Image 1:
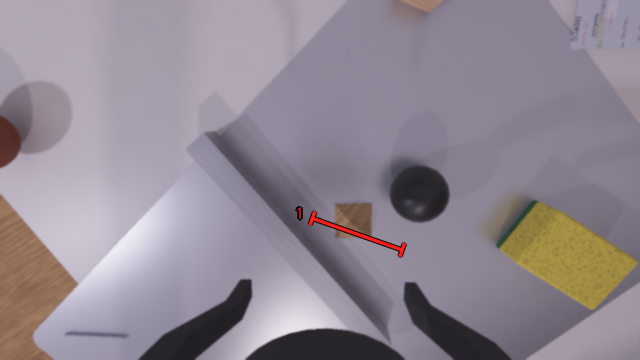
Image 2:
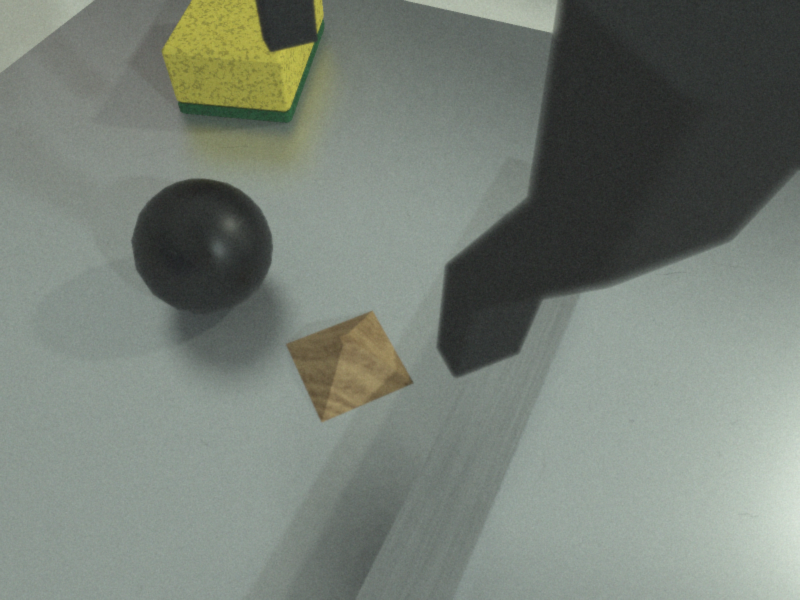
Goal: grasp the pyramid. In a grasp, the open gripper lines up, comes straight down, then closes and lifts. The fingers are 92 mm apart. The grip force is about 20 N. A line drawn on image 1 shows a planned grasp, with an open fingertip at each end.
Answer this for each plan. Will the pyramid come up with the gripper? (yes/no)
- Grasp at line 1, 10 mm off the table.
no
